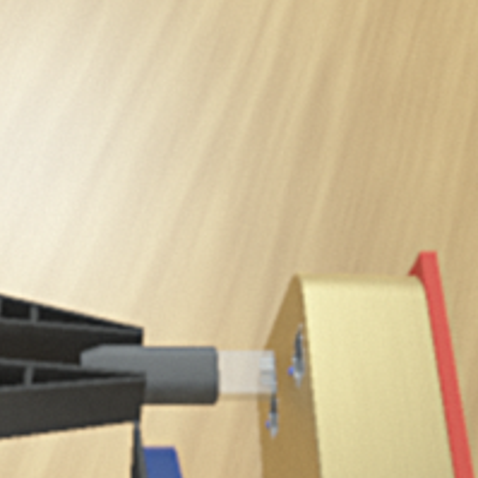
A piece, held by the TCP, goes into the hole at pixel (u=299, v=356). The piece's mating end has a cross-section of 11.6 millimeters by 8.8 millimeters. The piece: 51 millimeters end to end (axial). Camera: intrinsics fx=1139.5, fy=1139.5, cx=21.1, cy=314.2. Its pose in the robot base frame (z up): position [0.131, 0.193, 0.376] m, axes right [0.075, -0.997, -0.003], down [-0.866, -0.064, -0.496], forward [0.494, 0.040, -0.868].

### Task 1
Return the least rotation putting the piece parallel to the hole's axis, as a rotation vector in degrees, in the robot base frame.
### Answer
[2, 0, -1]

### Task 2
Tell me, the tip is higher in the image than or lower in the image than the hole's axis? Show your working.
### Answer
Tip at (273, 375), hole at (299, 356)
Gap along the axis ≈ 3.2 mm
Pushed straight in, it lands at (285, 376)
Its miss has a component of 20.7 px down in the image
Scale that way ≈ 3.89 px/mm
Offset = 20.7 / 3.89 = 5.3 mm
Final answer: Lower

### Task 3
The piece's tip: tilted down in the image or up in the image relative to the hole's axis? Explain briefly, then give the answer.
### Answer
Tip at (273, 375)
30 mm back along its center line: (159, 375)
If it were straight, that would be at (159, 372)
The difference has a component of 3.8 px down in the image
At about 3.78 px/mm, that's 3.8 / 3.78 = 1.0 mm
Its tail end leans asin(1.0 / 30) = 2° that way, so its tip points up in the image
Final answer: Up

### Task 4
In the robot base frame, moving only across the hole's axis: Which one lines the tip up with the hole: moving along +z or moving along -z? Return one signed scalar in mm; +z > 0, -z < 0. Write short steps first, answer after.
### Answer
Move down in the image ≈ -5.3 mm, along [-0.89, -0.03, -0.46]
Move farther from the camera ≈ -15.4 mm, along [0.46, 0.02, -0.89]
z: -5.3 × -0.46 + -15.4 × -0.89 = 16.1 mm
Final answer: 16.1

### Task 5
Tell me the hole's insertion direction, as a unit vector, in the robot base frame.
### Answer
[0.04, -1.00, 0.00]

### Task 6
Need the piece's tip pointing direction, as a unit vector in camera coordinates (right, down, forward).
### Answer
[1.00, 0.00, -0.04]

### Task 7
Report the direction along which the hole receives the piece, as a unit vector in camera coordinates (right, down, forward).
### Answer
[1.00, 0.03, -0.02]

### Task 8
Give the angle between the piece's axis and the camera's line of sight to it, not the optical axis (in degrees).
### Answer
80
